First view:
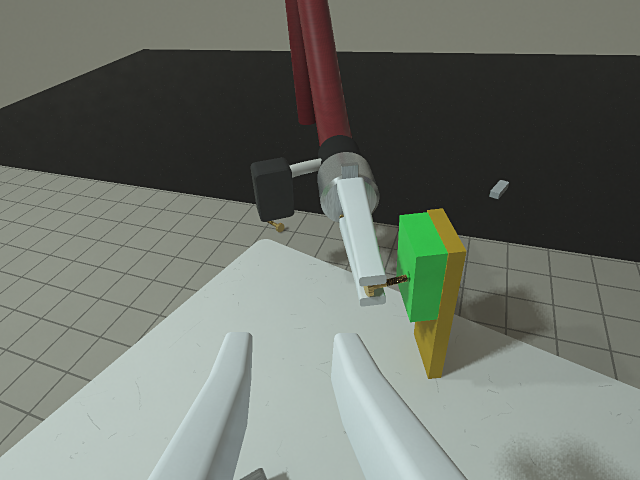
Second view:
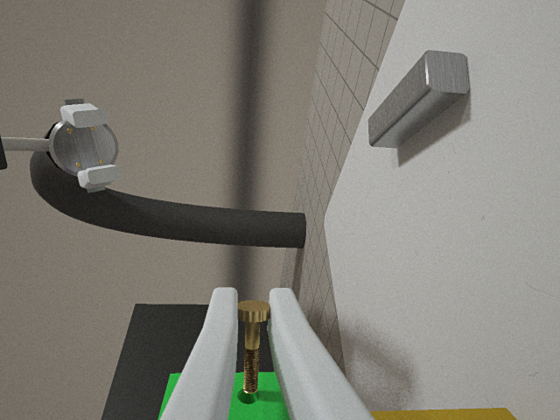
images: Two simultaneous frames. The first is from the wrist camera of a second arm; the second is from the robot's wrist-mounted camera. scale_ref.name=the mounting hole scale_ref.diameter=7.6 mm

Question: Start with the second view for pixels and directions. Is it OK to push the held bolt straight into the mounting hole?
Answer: No. Tilt the held bolt's back end 10° nearer to the camera, pivoting on its leading end. Move the held bolt 0.1 cm to the left and 0.1 cm nearer to the camera. Then guide it straight in.

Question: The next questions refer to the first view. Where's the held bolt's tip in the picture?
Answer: (406, 278)

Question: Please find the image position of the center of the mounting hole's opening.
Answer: (408, 276)

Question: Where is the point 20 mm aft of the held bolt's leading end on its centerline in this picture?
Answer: (383, 283)

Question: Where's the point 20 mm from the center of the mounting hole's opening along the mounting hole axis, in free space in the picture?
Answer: (384, 279)

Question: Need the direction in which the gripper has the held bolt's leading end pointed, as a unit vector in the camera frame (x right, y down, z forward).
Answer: [0.96, -0.21, 0.15]

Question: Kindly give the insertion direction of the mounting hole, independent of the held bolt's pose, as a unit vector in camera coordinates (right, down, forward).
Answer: [0.99, -0.11, 0.01]

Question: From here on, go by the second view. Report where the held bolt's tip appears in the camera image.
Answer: (250, 389)

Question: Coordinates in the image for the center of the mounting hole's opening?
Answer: (248, 395)

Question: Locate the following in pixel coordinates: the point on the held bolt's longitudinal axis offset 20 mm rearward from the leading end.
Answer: (252, 341)

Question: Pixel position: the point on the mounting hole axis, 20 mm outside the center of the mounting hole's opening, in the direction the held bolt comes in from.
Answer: (250, 352)

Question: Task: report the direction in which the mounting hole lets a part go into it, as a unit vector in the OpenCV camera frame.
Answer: [-0.07, 0.97, 0.22]

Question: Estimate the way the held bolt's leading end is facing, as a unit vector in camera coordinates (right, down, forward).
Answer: [-0.04, 1.00, 0.04]

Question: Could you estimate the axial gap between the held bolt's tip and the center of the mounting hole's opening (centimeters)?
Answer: 0.2 cm

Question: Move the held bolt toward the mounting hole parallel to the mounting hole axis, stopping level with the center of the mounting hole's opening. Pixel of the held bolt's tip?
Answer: (250, 394)

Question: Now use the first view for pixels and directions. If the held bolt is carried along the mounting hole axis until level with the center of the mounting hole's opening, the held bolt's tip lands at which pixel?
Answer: (409, 277)
